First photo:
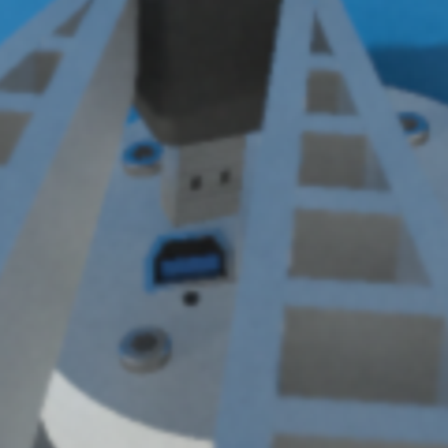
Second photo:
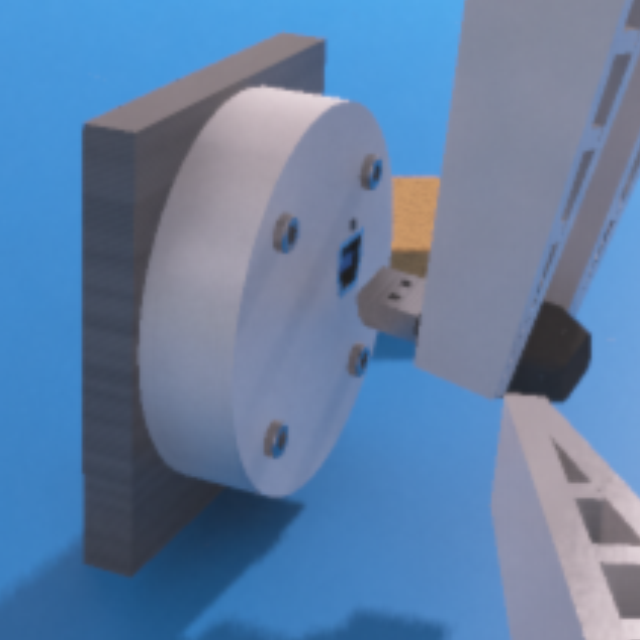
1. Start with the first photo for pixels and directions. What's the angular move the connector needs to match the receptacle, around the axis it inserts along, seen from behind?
20 degrees clockwise
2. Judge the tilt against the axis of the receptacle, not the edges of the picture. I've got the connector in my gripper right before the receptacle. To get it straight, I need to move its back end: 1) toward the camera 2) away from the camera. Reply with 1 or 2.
1
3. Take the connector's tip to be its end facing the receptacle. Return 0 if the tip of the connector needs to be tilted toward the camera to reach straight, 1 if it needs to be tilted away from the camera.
1
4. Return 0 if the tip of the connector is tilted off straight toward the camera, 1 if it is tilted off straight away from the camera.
0
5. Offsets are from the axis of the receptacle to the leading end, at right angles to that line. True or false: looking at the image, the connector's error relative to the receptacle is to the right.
True
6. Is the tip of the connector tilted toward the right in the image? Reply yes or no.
no
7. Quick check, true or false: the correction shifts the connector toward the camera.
True
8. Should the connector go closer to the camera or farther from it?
Closer
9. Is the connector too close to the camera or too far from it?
Too far
